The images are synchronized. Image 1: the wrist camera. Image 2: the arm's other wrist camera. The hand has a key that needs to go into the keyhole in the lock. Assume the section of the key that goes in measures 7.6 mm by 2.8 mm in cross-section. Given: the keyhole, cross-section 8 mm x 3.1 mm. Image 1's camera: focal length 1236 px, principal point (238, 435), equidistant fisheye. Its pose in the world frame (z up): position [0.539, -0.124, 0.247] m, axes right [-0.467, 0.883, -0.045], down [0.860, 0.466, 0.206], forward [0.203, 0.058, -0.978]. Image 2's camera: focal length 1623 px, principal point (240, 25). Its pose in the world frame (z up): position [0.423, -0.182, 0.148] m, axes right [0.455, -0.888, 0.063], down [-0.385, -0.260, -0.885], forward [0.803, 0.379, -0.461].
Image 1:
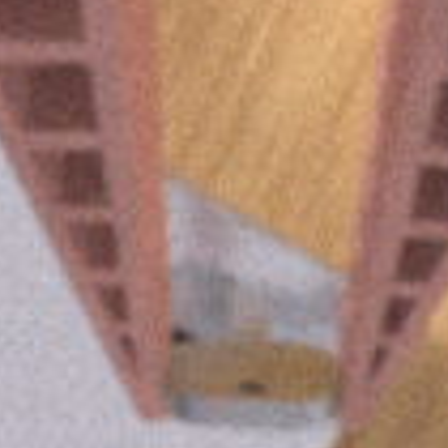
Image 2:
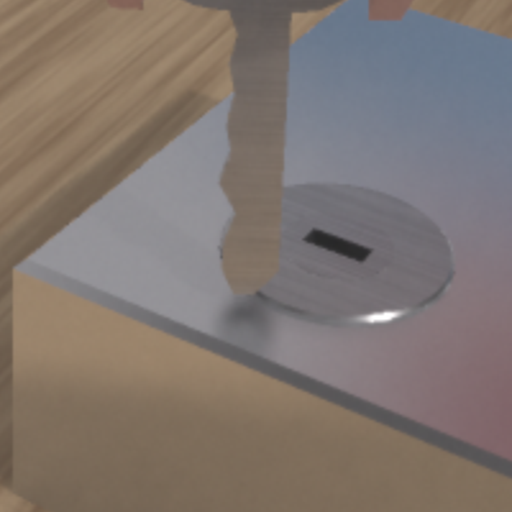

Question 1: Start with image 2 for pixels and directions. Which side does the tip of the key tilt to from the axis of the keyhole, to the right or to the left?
Right
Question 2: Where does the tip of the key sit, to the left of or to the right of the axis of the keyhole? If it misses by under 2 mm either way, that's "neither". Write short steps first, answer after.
Tip at (243, 289), keyhole at (337, 245)
Gap along the axis ≈ 0.5 mm
Pushed straight in, it lands at (243, 292)
Its miss has a component of 89.7 px to the left
Scale that way ≈ 8.65 px/mm
Offset = 89.7 / 8.65 = 10.4 mm
=> Left
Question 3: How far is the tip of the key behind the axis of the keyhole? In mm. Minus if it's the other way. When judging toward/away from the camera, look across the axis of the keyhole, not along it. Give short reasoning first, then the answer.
Tip at (243, 289), keyhole at (337, 245)
Gap along the axis ≈ 0.5 mm
Pushed straight in, it lands at (243, 292)
Its miss has a component of 56.1 px toward the viewer
Scale that way ≈ 5.1 px/mm
Offset = 56.1 / 5.1 = 11.0 mm
=> -11.0
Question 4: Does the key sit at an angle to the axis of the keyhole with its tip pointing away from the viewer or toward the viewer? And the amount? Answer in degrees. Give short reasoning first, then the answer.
If it were straight, the key would be seen about 53° from end-on
It's seen about 65° from end-on
Its back end leans 65 - 53 = 12° away from the viewer, so its tip points toward the viewer
=> 12 degrees toward
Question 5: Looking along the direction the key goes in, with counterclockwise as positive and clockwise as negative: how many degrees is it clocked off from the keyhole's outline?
28°
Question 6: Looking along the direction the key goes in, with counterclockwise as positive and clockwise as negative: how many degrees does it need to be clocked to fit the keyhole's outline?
-28°
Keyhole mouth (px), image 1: (190, 344)
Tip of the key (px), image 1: (256, 287)
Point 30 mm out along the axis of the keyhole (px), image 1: (173, 371)
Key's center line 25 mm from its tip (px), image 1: (254, 334)
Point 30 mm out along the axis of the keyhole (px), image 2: (362, 21)
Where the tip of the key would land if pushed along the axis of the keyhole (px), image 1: (256, 287)
